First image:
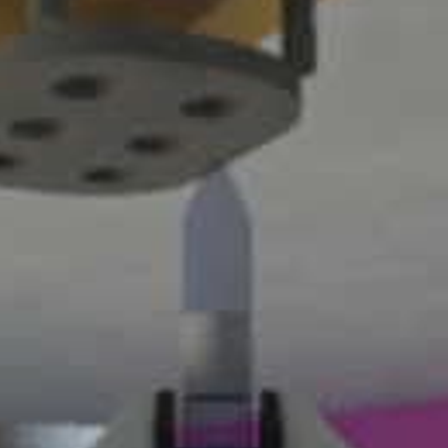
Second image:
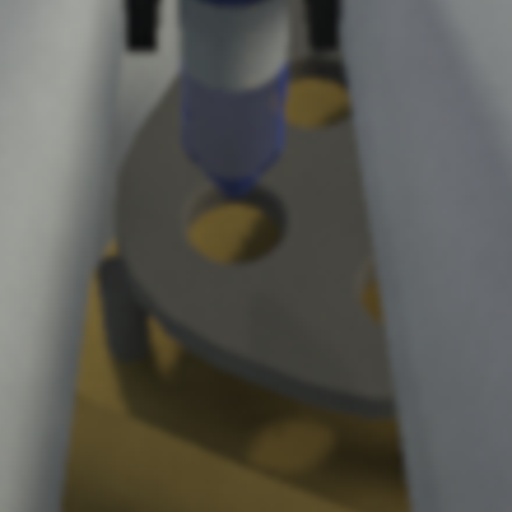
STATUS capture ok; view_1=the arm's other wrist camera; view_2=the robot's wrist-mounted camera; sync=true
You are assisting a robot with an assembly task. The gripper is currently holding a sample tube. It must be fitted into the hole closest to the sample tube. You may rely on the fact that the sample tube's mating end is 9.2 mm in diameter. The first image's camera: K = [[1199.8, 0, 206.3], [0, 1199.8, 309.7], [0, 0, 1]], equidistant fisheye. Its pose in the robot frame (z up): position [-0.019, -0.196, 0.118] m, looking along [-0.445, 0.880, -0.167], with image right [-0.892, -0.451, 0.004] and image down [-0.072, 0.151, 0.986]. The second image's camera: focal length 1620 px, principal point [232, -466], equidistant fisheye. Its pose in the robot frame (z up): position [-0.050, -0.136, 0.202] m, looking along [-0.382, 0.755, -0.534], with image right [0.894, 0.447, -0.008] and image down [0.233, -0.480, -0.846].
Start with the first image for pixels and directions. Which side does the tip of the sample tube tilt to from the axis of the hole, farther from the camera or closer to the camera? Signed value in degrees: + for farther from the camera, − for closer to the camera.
0
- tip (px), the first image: [217, 162]
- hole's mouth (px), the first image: [216, 109]
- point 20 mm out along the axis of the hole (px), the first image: [217, 247]
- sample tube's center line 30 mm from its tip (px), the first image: [217, 379]
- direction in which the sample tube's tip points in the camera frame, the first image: [0.00, -0.99, 0.17]
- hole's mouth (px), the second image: [235, 220]
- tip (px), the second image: [233, 188]
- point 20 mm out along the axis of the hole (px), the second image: [233, 102]
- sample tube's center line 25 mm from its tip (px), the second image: [233, 24]
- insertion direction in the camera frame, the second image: [0.01, 0.85, 0.53]
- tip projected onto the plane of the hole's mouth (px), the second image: [234, 234]
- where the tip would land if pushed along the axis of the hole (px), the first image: [216, 105]
